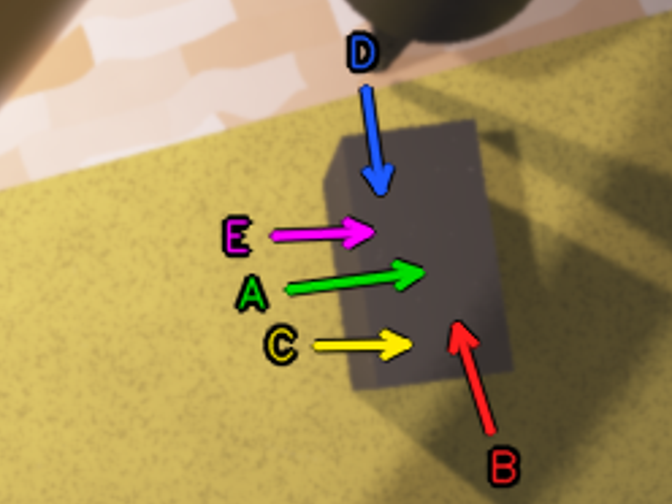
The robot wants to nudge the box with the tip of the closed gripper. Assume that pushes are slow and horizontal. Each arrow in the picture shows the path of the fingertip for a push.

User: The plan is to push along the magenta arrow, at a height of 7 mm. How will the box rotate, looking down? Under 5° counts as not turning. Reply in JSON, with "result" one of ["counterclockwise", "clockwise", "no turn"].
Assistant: {"result": "clockwise"}
